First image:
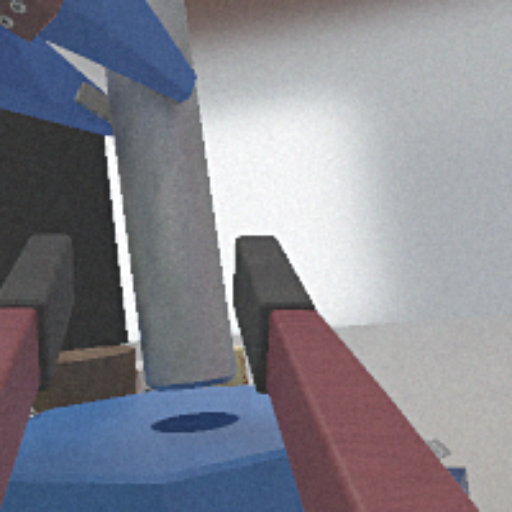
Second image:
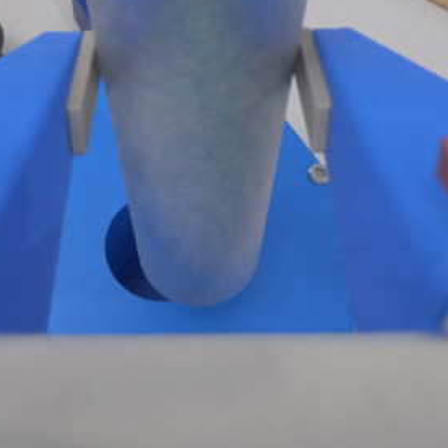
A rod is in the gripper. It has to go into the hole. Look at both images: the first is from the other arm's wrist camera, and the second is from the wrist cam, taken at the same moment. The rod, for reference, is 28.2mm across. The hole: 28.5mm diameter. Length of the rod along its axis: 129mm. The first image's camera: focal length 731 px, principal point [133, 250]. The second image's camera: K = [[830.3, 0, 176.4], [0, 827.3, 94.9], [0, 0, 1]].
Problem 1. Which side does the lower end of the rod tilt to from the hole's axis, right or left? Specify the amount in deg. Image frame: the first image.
1° right
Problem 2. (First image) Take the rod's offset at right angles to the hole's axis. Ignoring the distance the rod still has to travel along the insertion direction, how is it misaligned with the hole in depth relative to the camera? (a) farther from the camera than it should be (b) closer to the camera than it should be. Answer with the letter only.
b
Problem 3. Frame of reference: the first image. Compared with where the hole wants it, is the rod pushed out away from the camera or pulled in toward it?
Pulled in
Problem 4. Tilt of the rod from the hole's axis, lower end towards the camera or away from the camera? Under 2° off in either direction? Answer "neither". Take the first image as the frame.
Towards
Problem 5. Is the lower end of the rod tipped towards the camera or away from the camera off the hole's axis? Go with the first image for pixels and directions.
Towards
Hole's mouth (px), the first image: [194, 422]
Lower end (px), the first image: [192, 384]
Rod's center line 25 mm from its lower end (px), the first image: [181, 303]
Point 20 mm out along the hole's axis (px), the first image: [187, 359]
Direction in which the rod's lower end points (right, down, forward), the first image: [0.13, 0.99, -0.10]
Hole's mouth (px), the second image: [161, 245]
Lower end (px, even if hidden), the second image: [198, 249]
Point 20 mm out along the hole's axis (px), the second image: [162, 218]
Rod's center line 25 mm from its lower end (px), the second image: [198, 210]
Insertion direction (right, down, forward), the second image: [-0.03, 0.47, 0.88]
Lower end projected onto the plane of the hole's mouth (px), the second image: [195, 266]
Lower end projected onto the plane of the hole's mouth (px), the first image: [197, 428]
